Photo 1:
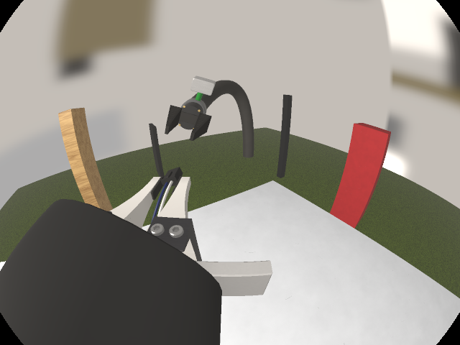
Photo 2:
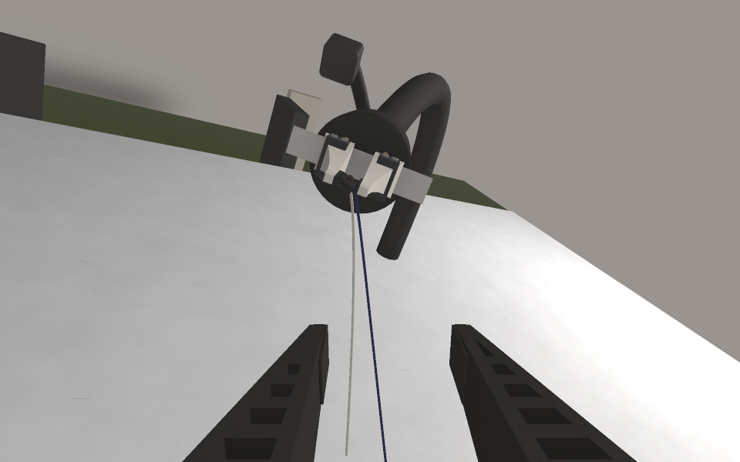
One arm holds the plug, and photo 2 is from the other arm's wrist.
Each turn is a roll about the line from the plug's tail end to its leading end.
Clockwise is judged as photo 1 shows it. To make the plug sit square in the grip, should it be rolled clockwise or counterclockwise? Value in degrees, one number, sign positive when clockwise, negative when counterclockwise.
+18
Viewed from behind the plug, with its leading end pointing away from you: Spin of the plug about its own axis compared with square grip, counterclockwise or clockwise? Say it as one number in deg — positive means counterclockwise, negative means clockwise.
+18
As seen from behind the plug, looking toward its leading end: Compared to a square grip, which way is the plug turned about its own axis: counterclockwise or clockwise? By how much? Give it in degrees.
Counterclockwise, 18 degrees
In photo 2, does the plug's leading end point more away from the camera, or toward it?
Toward
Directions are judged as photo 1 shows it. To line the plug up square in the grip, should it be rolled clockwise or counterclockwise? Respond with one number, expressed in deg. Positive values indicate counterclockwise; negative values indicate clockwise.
-18
